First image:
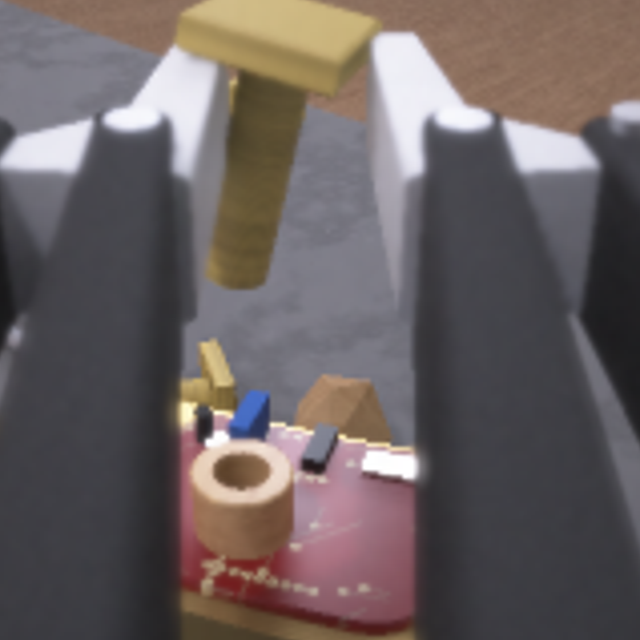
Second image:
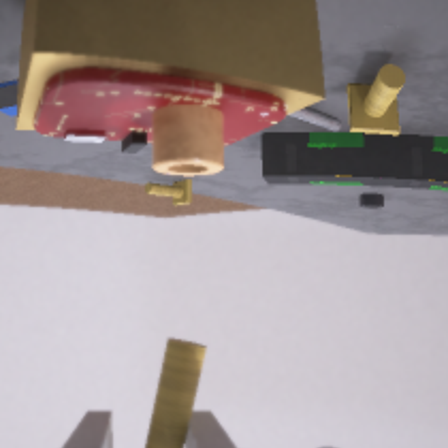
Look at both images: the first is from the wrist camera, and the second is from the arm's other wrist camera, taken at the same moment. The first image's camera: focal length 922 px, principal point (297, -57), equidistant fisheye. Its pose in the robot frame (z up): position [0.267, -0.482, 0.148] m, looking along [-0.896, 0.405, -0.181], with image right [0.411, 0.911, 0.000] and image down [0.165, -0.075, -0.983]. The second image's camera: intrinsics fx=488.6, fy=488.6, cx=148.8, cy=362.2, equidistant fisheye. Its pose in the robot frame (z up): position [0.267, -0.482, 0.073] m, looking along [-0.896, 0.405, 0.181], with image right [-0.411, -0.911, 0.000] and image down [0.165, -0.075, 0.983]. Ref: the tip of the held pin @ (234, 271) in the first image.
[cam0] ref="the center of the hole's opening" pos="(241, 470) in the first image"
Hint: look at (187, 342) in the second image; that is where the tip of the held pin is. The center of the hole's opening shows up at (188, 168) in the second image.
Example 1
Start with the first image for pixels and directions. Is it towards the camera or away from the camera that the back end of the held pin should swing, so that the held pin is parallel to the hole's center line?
away
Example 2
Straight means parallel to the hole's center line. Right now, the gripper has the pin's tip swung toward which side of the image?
Left
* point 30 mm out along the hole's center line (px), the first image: (235, 307)
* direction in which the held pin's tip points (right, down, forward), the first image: [-0.20, 0.96, 0.20]
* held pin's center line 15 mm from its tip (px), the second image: (172, 410)
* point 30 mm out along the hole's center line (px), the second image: (187, 307)
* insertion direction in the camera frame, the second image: [0.00, -0.98, -0.18]
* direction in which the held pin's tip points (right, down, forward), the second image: [0.20, -0.97, -0.15]
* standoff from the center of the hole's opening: 37 mm
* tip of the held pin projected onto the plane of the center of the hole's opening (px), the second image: (187, 166)
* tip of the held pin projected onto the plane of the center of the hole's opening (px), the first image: (242, 482)
